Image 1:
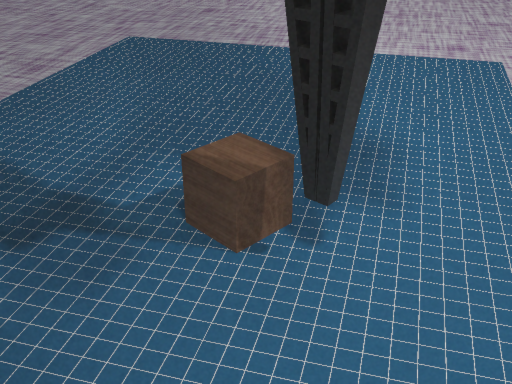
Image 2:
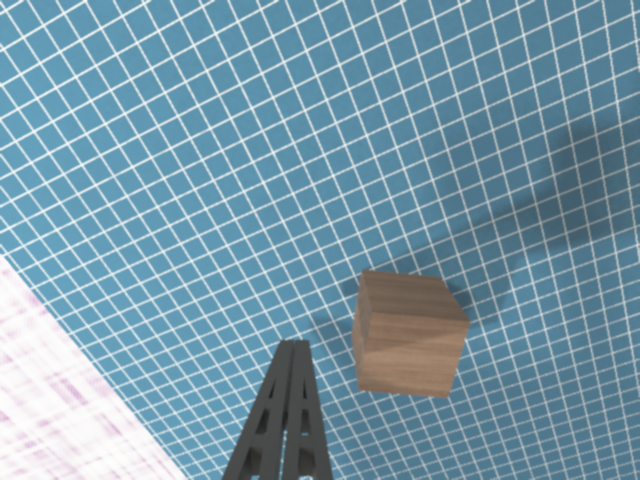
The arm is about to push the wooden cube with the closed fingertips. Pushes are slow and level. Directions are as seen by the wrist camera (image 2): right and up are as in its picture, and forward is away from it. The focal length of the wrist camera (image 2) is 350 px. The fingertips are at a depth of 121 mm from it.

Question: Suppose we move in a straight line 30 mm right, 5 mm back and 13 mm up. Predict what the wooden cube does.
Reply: It slides, and turns clockwise by about 25° (seen from above).
